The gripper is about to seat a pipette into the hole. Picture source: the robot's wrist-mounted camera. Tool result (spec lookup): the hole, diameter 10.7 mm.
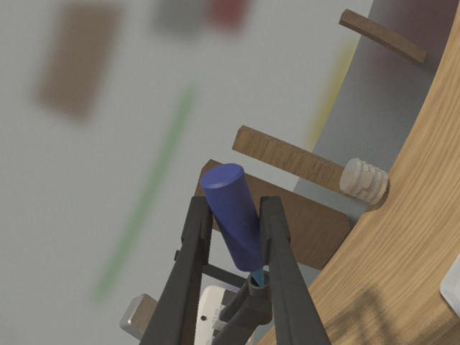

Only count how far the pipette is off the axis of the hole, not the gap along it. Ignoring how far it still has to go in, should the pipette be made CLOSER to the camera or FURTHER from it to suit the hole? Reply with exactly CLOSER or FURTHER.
FURTHER
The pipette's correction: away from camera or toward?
Away from the camera.
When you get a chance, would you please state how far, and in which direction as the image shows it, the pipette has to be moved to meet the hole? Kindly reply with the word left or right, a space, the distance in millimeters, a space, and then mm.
left 1.1 mm
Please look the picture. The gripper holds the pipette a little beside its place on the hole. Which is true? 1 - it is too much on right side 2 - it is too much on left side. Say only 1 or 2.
1
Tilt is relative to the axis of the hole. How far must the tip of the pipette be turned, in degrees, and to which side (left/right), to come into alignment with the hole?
9 degrees, left
